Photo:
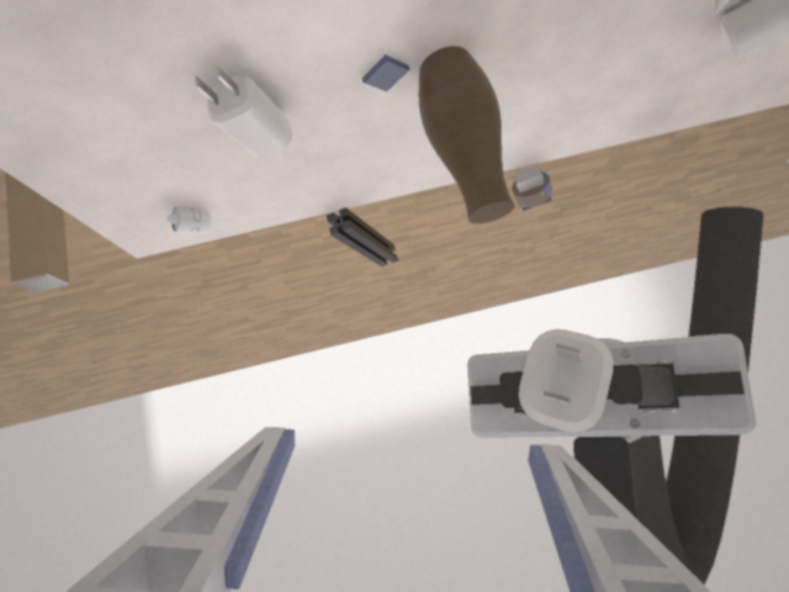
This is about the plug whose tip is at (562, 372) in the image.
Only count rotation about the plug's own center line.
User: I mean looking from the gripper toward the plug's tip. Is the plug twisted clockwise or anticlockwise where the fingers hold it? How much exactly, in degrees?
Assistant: 19 degrees anticlockwise
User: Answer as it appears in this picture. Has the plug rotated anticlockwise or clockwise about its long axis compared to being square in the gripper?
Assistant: Clockwise
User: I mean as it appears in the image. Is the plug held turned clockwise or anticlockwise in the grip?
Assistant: Clockwise
